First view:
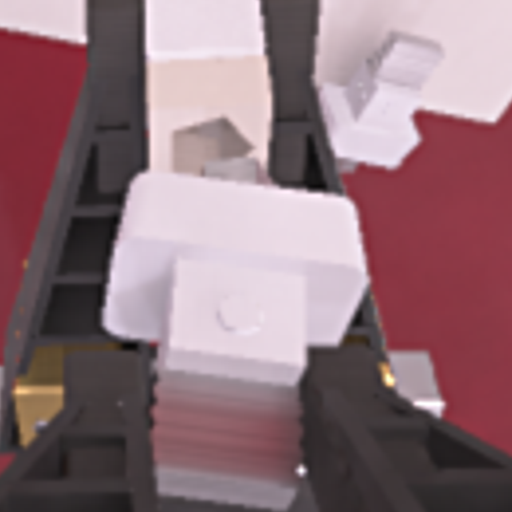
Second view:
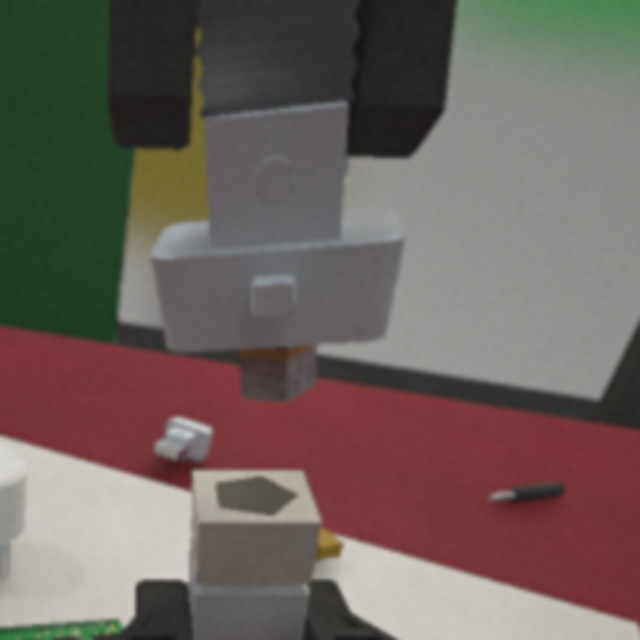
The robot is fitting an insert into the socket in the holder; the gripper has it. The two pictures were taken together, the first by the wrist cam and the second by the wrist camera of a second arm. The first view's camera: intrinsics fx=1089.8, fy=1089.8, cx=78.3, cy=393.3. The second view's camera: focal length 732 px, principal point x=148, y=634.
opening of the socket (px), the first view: x=208, y=150
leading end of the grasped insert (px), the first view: x=235, y=182
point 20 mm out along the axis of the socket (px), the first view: x=218, y=276
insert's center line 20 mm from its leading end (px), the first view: x=228, y=326
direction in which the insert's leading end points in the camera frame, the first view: [0.11, -0.84, 0.53]
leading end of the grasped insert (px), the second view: x=274, y=388
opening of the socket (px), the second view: x=253, y=495
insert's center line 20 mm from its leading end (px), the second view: x=275, y=199
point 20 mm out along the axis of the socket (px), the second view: x=270, y=326
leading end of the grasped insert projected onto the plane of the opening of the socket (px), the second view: x=265, y=474
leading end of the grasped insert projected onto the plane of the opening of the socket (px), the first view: x=228, y=113
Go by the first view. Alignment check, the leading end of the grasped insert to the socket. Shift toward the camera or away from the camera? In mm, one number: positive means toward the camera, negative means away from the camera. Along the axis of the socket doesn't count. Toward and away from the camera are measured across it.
-5.5
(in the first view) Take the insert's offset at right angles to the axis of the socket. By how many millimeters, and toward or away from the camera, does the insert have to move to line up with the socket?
5.5 mm away from the camera.
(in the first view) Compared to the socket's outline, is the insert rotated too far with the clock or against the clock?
with
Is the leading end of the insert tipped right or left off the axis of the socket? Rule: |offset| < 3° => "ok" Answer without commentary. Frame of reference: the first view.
right
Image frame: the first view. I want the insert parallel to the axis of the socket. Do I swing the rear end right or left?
right
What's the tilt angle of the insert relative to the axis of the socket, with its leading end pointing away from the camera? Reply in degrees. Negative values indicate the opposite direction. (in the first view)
0
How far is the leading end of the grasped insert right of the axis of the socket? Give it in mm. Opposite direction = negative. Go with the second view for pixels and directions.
1.2
